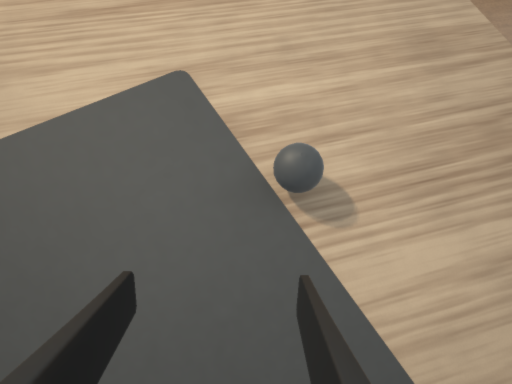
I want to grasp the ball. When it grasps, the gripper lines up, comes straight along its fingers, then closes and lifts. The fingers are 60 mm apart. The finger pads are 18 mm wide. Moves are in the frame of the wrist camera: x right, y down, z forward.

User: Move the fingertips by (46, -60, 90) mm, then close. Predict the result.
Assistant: It's held firmly, and lifts cleanly.

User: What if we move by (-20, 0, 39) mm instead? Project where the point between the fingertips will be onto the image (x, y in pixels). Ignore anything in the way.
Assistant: (190, 264)

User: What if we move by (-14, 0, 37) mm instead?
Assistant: (200, 265)

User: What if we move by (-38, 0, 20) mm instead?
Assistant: (138, 275)

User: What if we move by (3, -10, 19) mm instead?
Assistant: (231, 254)
